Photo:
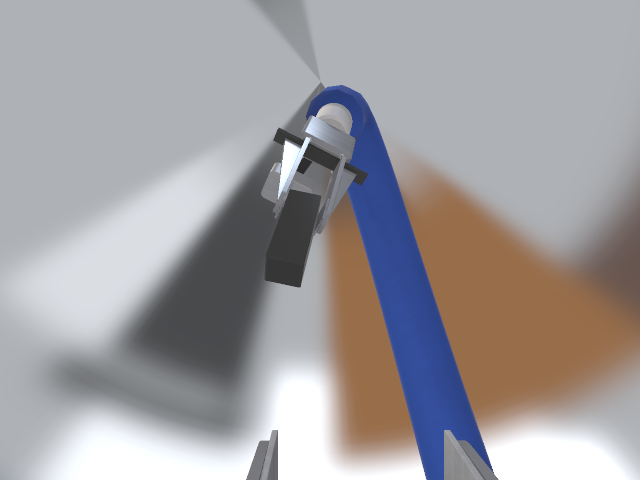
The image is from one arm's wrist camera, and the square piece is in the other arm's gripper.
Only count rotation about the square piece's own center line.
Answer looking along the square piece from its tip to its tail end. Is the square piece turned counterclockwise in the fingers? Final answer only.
yes
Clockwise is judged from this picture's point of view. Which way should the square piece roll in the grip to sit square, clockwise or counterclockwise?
clockwise
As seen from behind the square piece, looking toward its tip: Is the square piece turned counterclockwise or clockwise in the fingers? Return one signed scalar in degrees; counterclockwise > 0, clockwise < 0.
-16
